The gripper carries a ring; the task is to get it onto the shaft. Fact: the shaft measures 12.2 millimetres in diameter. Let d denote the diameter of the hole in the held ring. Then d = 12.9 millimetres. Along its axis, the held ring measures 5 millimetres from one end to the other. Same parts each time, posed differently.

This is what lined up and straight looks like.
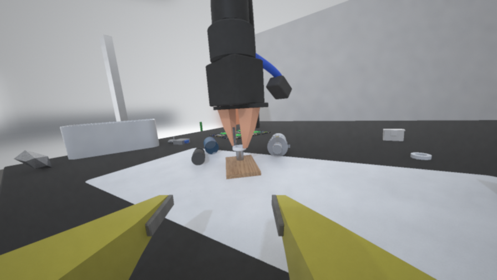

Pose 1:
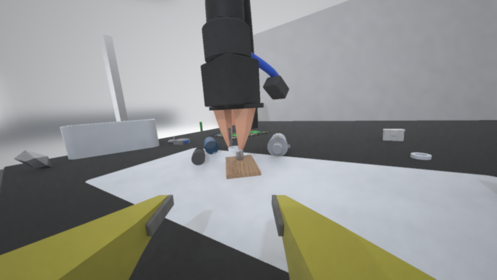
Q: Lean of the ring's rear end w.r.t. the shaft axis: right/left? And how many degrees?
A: 0 degrees
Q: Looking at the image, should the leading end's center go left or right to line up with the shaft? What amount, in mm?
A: 6.8 mm right
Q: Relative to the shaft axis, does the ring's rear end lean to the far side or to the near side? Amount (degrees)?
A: 0 degrees
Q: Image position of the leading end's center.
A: (235, 150)
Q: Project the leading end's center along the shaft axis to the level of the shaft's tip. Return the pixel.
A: (235, 151)
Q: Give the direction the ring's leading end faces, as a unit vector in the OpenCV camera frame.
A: [0.06, 0.98, 0.19]
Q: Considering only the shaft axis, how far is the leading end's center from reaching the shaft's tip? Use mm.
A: 1.4 mm

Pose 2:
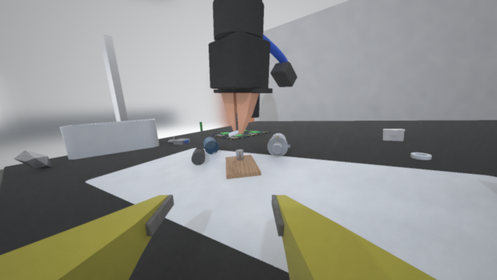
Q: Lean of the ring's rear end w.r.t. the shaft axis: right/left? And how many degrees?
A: 13 degrees left
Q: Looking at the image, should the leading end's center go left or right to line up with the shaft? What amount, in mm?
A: 4.3 mm right
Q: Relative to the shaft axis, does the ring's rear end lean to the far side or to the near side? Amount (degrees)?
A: 14 degrees to the far side
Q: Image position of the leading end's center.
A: (235, 134)
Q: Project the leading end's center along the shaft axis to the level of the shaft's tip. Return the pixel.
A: (236, 150)
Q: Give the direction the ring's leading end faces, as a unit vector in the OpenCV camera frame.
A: [0.29, 0.96, -0.03]
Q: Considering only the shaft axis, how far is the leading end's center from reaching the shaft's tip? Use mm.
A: 25.5 mm

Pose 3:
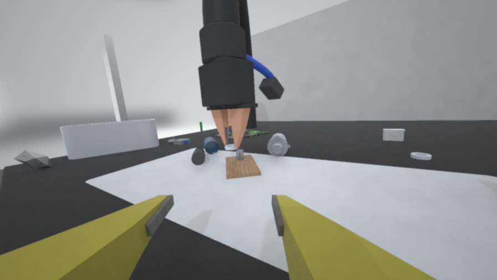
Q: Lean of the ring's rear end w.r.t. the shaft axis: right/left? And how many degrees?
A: 0 degrees
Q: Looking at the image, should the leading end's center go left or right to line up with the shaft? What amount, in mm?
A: 12.7 mm right
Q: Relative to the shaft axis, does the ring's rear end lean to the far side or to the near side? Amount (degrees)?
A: 0 degrees
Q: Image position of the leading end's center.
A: (231, 148)
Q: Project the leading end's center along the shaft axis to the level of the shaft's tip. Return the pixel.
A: (231, 149)
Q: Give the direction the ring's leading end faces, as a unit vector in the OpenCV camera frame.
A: [0.06, 0.98, 0.19]
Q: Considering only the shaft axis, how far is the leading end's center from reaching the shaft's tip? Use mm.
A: 1.9 mm

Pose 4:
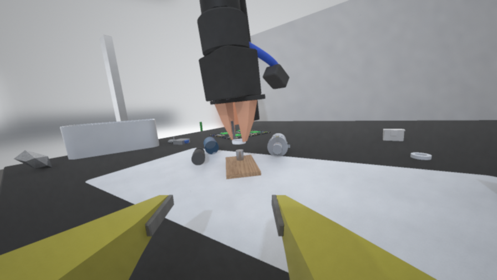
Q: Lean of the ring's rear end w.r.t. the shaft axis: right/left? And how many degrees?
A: 0 degrees
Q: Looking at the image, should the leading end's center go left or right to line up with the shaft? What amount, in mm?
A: 0.1 mm left
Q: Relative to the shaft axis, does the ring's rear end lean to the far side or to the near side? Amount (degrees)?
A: 1 degree to the far side
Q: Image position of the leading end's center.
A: (239, 143)
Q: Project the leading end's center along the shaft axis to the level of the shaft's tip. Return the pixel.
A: (239, 150)
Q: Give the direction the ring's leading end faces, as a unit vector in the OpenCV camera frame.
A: [0.06, 0.98, 0.18]
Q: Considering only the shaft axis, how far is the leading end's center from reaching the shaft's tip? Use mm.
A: 12.0 mm

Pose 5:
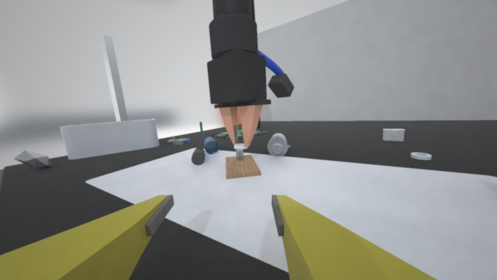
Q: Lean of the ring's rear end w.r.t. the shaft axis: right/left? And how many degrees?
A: 2 degrees right
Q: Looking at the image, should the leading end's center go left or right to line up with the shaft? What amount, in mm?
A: 2.4 mm left
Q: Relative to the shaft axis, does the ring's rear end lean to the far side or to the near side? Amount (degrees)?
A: 1 degree to the far side
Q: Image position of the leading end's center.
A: (240, 147)
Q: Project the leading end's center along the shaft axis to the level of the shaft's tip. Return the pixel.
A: (241, 151)
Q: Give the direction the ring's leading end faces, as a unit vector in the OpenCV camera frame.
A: [0.03, 0.99, 0.16]
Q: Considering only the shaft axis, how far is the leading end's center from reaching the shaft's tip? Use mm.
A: 5.0 mm

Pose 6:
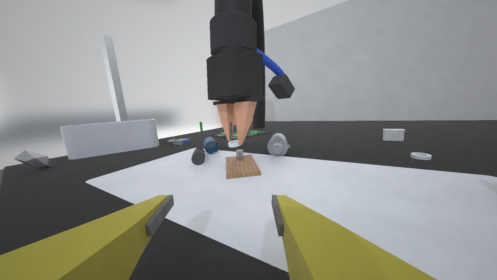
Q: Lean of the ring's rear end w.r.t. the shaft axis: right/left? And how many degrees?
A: 8 degrees left
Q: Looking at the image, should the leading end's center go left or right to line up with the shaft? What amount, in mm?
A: 5.9 mm right
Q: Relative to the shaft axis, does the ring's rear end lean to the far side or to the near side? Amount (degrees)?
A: 5 degrees to the near side
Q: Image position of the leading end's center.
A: (235, 144)
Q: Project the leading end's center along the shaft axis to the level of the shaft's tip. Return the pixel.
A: (235, 151)
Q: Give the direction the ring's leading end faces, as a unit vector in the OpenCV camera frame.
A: [0.19, 0.94, 0.28]
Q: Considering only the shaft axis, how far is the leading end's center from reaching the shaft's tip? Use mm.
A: 10.3 mm

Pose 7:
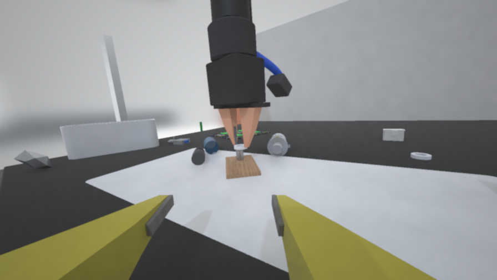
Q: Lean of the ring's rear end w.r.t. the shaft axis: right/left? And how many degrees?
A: 1 degree right
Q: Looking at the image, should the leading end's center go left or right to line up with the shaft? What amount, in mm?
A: 2.2 mm left
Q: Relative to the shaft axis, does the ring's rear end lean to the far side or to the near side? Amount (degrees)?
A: 2 degrees to the far side
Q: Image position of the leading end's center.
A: (240, 148)
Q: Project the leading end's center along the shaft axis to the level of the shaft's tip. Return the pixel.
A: (240, 150)
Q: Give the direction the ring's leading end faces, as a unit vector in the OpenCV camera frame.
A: [0.05, 0.99, 0.15]
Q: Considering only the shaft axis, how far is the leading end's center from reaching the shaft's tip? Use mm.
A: 2.9 mm
